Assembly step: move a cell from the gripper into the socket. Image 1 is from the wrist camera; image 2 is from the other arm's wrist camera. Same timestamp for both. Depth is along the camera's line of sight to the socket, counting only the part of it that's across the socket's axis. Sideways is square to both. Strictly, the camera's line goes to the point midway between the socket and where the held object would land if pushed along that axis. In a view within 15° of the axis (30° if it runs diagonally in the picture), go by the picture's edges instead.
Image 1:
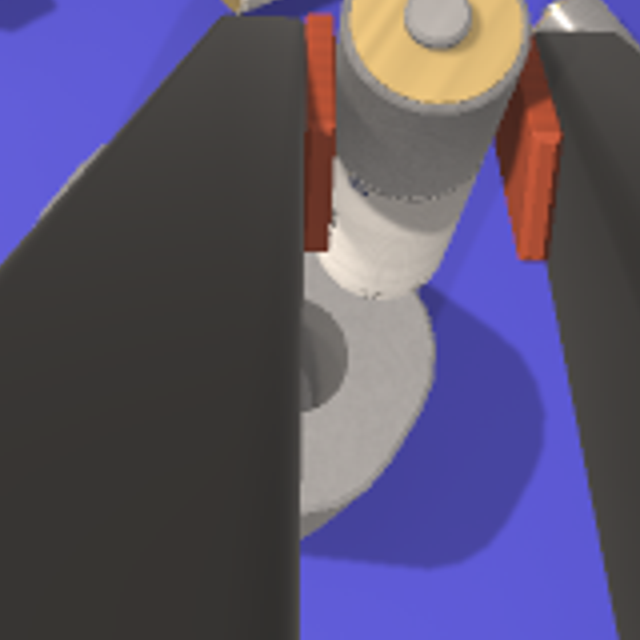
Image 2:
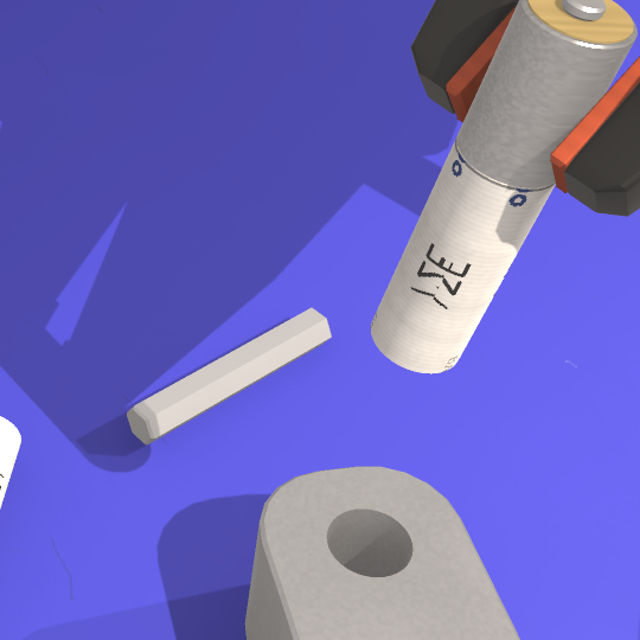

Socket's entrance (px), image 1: x=291, y=353
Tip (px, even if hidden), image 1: x=380, y=234
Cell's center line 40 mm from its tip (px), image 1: x=429, y=48
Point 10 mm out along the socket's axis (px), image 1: x=311, y=327
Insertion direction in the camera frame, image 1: [-0.20, 0.48, 0.86]
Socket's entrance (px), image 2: x=369, y=542
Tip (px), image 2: x=414, y=341
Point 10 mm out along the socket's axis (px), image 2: x=381, y=494
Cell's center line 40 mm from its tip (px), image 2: x=561, y=49
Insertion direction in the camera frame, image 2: [0.01, 0.76, 0.64]
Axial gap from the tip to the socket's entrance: 37.0 mm
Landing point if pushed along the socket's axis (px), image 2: x=366, y=541
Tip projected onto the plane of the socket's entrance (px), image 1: x=294, y=351
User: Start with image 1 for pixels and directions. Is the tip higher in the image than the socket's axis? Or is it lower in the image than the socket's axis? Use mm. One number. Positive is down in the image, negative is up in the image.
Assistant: -0.3
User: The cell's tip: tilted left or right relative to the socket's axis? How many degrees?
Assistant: Right, 9.1°
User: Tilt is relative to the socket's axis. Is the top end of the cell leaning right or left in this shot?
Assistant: Left.
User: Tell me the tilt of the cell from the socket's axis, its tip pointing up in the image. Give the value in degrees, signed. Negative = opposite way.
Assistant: +3.2
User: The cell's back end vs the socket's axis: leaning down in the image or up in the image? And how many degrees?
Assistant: Down, 3.2°
